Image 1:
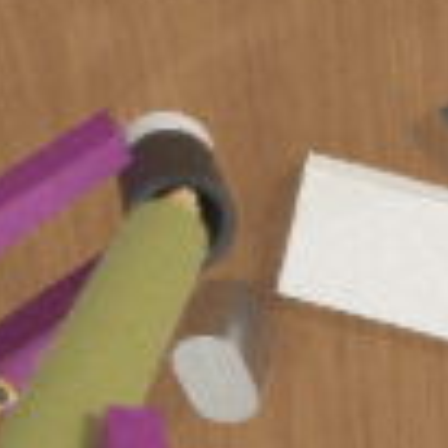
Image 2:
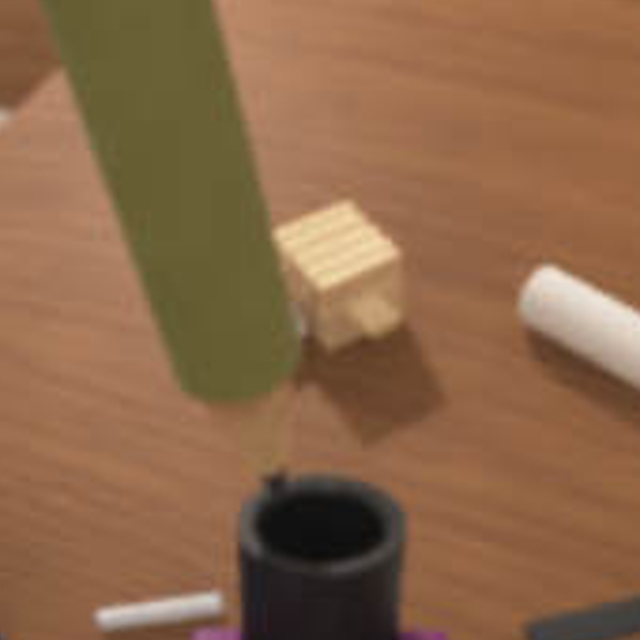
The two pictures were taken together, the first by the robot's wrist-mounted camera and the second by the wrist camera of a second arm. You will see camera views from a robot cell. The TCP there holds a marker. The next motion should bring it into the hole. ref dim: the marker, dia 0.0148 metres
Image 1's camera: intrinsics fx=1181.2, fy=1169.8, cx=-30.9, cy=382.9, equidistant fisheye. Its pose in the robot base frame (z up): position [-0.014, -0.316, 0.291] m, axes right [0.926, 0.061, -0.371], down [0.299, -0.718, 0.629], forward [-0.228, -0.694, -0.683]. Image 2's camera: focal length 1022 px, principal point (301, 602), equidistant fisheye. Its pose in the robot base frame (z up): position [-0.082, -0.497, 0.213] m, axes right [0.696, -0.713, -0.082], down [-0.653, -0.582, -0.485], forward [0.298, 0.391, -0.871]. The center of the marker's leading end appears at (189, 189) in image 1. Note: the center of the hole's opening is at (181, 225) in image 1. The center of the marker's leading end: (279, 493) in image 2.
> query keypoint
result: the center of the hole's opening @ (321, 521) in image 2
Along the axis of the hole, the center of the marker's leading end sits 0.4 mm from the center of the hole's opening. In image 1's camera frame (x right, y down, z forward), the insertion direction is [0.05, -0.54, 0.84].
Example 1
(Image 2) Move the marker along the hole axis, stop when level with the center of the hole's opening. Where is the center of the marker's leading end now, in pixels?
(279, 496)

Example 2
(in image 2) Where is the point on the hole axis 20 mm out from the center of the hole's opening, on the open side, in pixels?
(322, 378)

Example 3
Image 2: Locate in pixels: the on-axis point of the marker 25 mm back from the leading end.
(234, 346)

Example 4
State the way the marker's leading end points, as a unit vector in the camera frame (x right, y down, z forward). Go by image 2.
[0.19, 0.58, 0.79]

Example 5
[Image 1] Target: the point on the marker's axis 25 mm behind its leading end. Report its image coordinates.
(162, 244)

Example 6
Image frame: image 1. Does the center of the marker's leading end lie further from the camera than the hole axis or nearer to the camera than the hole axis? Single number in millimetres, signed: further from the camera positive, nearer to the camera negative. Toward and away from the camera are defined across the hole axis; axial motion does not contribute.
-7.0

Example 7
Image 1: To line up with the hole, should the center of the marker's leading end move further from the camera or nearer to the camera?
Further

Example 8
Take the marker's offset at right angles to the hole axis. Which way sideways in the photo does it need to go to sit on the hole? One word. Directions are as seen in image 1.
left

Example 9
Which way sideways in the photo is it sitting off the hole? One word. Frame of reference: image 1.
right

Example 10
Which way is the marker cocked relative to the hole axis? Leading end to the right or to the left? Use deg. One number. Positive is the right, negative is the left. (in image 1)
16

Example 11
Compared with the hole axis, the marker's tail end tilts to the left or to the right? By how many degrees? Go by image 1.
Left, 16 degrees

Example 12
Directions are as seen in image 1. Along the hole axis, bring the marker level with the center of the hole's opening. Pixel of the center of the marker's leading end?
(189, 188)

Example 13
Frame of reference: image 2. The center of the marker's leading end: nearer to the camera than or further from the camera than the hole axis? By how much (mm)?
Further, 5.6 mm
